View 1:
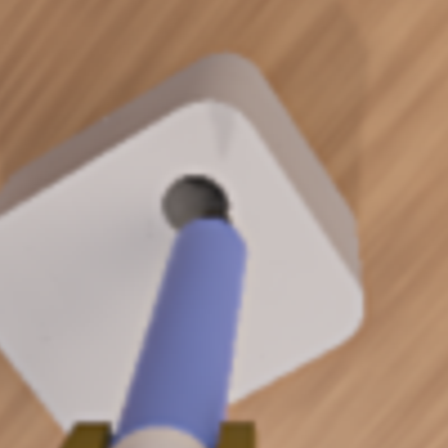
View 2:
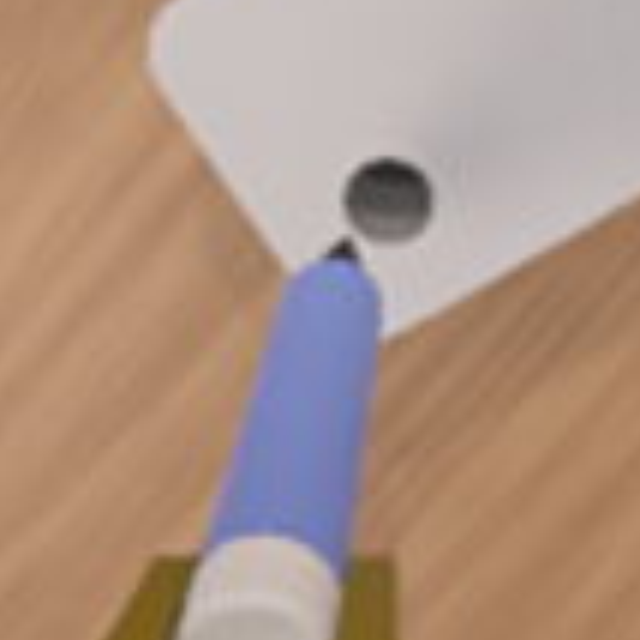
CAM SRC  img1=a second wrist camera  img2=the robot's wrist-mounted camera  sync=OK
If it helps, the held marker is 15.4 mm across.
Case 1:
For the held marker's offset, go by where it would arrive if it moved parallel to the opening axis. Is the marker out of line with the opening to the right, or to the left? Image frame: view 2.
left
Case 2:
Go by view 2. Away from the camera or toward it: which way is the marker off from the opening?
away
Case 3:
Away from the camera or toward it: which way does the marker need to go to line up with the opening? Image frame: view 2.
toward
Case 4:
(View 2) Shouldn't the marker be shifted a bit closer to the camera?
Yes
